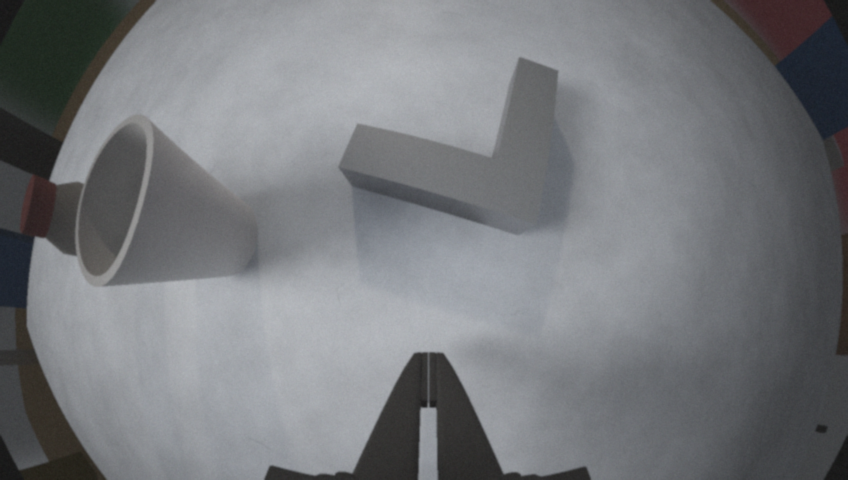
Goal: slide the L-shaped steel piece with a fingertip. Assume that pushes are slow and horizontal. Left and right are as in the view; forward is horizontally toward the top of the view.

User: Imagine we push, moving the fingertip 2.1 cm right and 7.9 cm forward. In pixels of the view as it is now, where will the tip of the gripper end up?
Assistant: [475, 166]

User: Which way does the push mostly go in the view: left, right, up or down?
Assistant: up

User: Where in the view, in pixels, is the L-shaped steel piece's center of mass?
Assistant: [481, 151]

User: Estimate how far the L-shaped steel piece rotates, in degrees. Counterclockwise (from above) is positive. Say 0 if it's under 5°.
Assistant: 0

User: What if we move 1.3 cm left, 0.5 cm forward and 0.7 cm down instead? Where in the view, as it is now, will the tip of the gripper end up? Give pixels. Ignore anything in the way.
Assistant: [399, 341]

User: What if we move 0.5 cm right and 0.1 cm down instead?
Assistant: [441, 355]

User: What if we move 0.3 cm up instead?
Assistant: [428, 357]

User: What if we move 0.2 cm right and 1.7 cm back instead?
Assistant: [433, 394]
